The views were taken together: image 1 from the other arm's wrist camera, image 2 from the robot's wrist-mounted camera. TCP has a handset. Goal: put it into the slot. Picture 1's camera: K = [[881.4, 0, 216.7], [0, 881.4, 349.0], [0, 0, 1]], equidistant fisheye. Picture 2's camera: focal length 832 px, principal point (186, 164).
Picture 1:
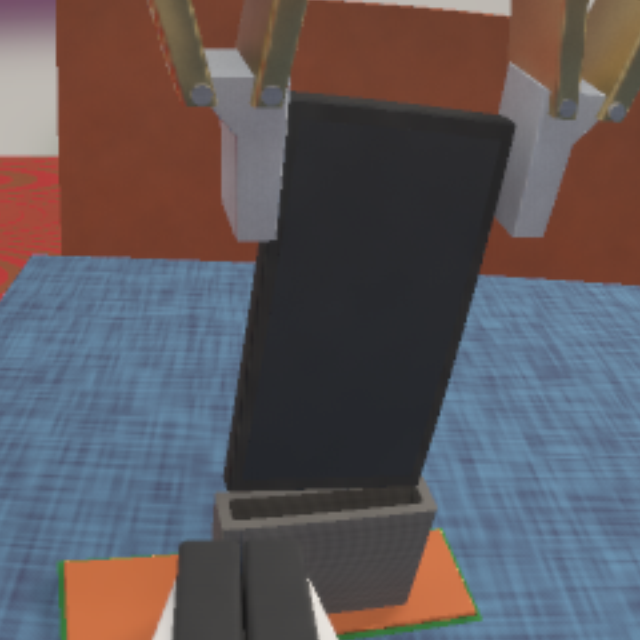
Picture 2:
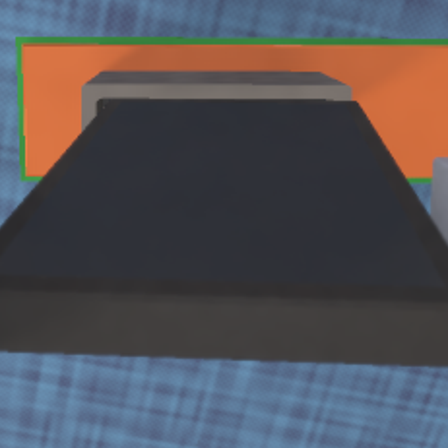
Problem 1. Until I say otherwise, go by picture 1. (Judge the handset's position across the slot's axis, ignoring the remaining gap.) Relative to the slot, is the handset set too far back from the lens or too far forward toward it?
Too far forward toward the lens, 3.0 mm.
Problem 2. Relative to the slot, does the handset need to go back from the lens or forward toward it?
Back from the lens, 3.0 mm.
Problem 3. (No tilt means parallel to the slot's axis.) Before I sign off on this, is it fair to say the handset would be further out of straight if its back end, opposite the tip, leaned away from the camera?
Yes
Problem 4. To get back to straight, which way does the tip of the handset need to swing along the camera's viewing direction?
Away from the camera
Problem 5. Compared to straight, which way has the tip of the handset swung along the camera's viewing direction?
Toward the camera
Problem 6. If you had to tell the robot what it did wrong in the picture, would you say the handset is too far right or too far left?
I'd say it's too far left.
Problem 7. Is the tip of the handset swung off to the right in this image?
No.
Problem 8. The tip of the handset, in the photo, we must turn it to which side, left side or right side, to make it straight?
right
